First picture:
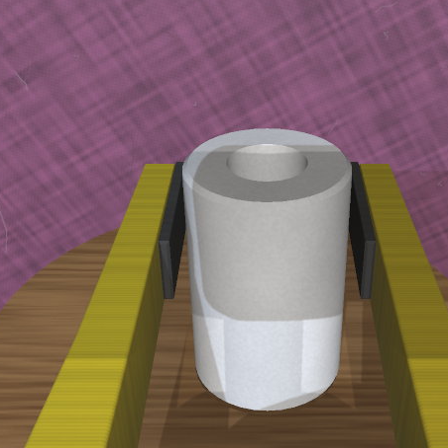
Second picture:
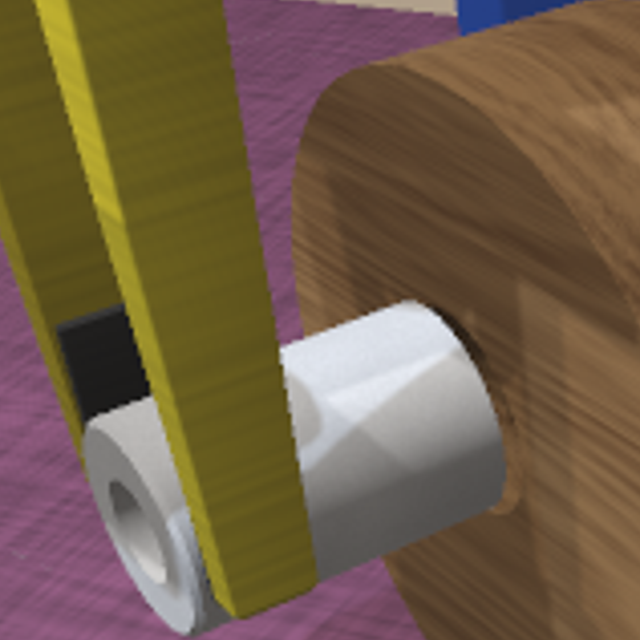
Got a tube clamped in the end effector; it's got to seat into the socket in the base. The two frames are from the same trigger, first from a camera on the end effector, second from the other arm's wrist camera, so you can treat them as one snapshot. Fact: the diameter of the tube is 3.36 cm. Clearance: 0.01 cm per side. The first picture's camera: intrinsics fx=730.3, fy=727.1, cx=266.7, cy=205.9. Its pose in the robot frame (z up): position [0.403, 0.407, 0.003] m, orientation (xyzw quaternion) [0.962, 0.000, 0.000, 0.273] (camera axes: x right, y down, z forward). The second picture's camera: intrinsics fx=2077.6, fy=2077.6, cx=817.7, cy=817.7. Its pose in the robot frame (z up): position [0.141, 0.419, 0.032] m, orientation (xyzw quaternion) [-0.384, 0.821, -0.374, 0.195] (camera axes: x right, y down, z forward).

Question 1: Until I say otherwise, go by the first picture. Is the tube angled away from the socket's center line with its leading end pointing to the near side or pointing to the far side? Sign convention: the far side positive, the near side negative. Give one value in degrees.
-1
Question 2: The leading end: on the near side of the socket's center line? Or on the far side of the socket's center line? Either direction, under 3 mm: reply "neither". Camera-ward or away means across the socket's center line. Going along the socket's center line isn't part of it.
neither
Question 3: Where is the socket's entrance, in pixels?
[266, 360]
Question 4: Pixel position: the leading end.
[267, 356]
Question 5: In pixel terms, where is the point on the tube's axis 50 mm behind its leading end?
[267, 168]
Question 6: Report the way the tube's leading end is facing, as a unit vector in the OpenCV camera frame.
[0.00, 0.86, 0.51]
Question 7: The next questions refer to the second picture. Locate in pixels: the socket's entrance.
[462, 411]
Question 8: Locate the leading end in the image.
[445, 407]
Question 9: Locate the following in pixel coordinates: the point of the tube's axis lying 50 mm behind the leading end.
[146, 528]
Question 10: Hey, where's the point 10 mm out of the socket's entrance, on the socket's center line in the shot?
[406, 433]
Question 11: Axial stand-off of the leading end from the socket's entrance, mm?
2.7 mm
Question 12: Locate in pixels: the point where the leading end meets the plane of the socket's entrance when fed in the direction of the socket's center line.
[460, 401]
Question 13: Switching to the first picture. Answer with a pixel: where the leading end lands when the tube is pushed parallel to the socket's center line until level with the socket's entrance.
[267, 365]
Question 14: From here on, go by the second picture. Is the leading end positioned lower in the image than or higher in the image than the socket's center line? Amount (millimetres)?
Higher, 1.5 mm
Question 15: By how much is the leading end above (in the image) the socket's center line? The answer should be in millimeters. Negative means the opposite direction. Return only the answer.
1.5
